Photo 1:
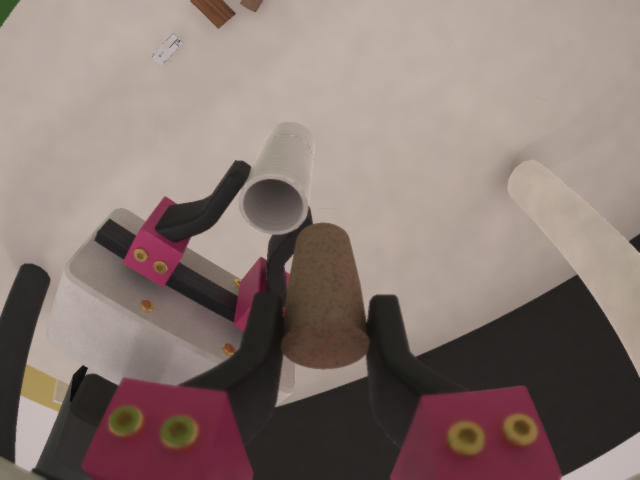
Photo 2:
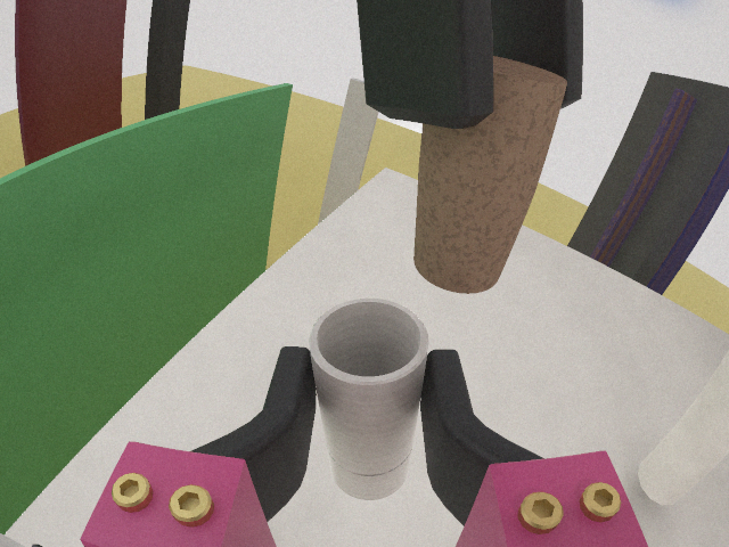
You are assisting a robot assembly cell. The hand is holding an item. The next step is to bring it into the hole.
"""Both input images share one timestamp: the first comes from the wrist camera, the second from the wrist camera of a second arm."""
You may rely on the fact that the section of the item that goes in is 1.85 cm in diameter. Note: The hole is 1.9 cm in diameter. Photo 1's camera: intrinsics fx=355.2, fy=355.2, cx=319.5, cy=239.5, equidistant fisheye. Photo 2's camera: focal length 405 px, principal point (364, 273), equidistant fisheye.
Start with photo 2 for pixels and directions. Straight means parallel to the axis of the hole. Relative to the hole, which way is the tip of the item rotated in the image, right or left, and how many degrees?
Left, 4 degrees
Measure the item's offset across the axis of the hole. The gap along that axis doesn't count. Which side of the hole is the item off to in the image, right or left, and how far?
Right, 14.8 mm
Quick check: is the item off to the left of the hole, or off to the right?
It's off to the right.
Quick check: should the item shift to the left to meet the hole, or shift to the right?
It should shift to the left.
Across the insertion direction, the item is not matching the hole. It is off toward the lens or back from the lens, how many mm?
Back from the lens, 7.7 mm.
